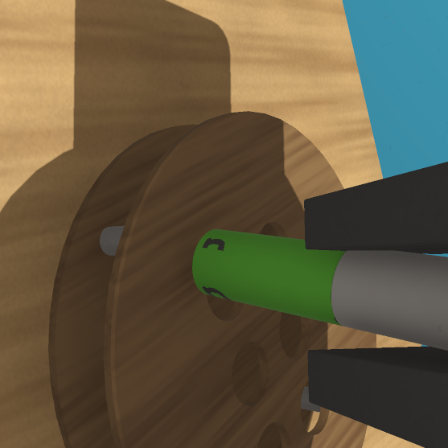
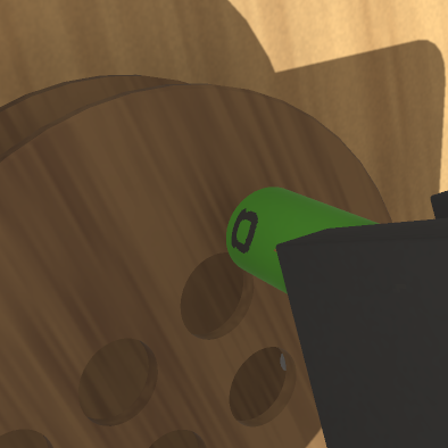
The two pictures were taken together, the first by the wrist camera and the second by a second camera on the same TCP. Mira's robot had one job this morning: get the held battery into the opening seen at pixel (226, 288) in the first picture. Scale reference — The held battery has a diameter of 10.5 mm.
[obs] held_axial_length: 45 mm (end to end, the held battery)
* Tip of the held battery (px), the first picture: [211, 261]
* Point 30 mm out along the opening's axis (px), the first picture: [425, 295]
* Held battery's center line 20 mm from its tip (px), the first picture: [338, 284]
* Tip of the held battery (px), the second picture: [264, 229]
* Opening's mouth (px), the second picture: [217, 296]
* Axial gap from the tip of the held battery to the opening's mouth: 3 mm
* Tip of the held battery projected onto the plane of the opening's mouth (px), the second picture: [244, 222]
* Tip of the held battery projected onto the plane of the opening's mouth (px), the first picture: [194, 261]
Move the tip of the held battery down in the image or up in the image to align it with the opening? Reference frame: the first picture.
Down
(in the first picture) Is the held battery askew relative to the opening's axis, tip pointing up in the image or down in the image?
Up
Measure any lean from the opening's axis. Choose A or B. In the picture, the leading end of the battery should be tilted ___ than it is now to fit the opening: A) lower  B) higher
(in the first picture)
A
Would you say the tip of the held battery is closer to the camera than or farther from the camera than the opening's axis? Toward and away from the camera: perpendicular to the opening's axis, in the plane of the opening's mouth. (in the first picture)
Closer
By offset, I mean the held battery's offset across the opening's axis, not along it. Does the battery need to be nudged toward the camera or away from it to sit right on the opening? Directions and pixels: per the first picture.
Away from it
